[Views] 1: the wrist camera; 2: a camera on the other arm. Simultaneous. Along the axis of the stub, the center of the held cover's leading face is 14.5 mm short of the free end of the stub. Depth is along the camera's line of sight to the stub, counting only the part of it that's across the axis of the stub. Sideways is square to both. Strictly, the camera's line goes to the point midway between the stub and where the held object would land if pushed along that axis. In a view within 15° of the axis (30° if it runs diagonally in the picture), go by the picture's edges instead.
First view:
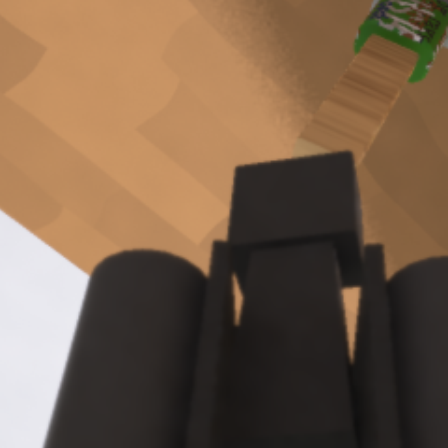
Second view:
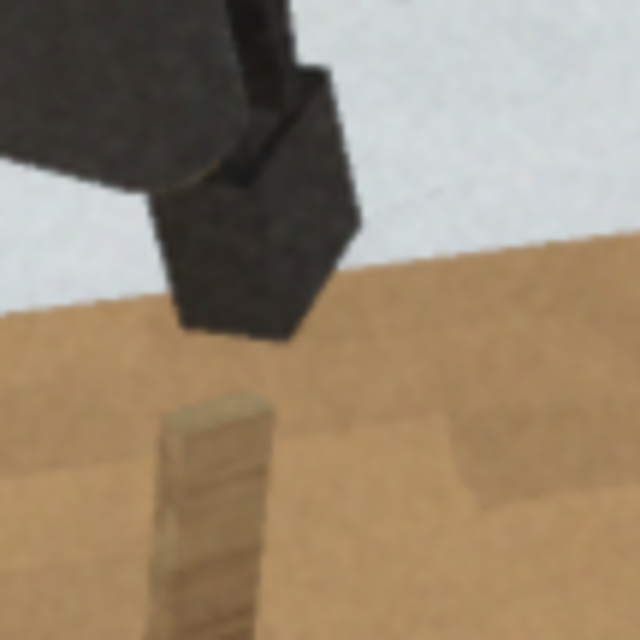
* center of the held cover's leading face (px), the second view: (272, 276)
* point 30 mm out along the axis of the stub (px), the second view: (246, 78)
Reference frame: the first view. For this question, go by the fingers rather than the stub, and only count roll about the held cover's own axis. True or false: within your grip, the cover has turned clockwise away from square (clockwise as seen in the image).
False
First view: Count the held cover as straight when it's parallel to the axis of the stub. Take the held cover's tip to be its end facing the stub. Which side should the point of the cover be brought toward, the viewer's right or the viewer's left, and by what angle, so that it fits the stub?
The viewer's right, 20°
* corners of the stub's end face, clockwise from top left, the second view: (156, 415), (249, 387), (279, 406), (186, 435)
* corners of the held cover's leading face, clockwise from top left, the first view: (233, 164), (352, 148), (361, 204), (250, 219)
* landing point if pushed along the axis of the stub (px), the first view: (332, 133)
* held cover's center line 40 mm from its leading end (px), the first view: (293, 437)
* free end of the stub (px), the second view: (218, 411)
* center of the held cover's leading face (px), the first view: (299, 185)
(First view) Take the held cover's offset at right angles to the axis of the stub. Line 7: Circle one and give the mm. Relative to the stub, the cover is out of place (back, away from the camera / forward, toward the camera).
Forward, toward the camera, 4.9 mm
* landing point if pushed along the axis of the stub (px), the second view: (258, 435)
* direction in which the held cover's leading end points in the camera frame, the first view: [0.02, -0.73, 0.68]
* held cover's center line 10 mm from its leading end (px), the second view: (249, 178)
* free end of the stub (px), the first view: (323, 160)
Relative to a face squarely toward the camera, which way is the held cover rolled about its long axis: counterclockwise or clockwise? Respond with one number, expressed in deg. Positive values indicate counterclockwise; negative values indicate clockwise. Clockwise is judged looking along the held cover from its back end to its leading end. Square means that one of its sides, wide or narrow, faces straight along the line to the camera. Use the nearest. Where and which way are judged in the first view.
11
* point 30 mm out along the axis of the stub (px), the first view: (247, 279)
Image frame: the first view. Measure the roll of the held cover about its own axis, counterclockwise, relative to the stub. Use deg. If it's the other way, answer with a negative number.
25
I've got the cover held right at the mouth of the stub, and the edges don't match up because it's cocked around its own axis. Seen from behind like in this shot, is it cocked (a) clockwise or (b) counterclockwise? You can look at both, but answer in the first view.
b
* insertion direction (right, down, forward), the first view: [0.35, -0.62, 0.70]
